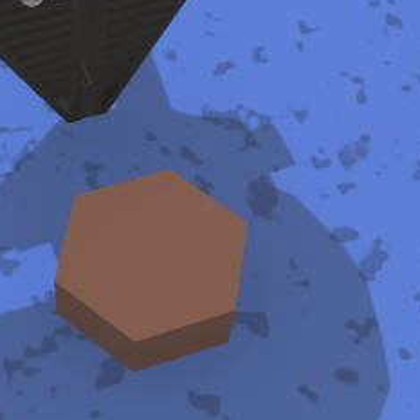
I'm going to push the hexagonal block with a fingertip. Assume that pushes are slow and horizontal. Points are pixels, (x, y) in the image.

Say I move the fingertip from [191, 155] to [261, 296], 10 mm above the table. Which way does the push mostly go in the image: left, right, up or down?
down

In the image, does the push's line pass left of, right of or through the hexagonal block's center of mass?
Right of it

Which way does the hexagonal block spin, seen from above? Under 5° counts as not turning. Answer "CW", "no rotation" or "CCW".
CW
